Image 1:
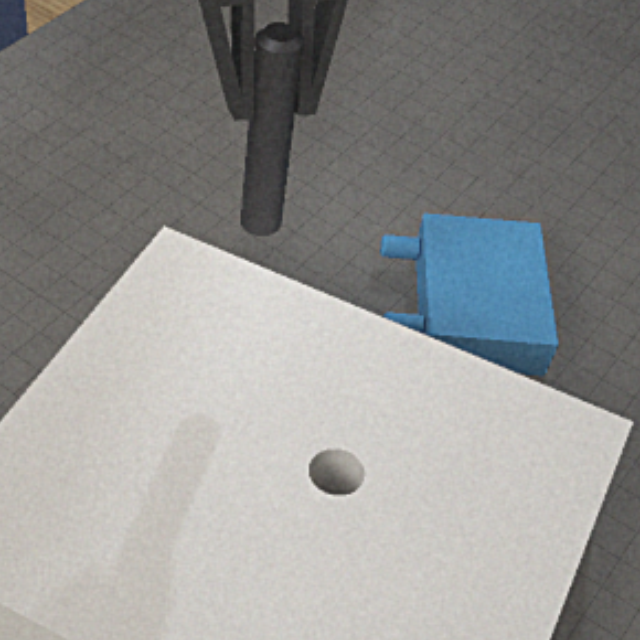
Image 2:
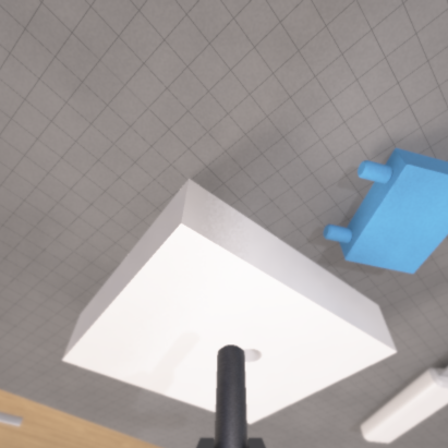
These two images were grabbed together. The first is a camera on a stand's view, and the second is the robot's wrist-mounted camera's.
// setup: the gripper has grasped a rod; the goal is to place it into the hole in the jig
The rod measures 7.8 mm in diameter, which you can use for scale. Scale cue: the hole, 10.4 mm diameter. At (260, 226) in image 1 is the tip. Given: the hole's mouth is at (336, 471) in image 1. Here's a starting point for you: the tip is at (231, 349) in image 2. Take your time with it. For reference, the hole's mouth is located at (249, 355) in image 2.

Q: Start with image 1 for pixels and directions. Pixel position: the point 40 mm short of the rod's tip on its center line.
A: (279, 42)

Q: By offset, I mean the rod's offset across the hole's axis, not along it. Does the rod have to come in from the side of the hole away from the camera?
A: Yes

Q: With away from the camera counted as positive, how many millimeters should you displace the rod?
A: -36.2 mm

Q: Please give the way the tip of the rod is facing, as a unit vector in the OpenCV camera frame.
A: [-0.06, 0.61, 0.79]

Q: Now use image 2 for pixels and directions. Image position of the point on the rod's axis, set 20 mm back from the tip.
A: (231, 421)

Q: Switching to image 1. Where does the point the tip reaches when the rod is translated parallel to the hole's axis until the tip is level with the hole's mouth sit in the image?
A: (251, 310)

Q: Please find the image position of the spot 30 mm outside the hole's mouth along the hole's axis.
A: (360, 368)

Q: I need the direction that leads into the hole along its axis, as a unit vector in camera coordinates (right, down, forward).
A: [-0.06, 0.61, 0.79]

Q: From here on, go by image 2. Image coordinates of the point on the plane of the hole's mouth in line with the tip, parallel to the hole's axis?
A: (231, 288)

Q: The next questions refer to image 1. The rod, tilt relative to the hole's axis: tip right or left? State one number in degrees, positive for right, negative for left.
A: 0

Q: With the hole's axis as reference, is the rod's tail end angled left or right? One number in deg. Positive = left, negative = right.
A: 0

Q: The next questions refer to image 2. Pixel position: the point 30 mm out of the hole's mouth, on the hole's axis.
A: (252, 430)

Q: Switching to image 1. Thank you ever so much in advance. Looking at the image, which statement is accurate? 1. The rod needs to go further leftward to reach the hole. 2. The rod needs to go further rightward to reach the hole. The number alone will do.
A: 2

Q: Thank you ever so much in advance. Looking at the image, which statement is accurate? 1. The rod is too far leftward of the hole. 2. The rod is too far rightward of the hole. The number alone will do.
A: 1

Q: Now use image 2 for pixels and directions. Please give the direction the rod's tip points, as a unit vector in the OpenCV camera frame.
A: [0.00, -0.68, 0.73]

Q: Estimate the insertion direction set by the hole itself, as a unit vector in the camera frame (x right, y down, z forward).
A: [0.00, -0.68, 0.73]
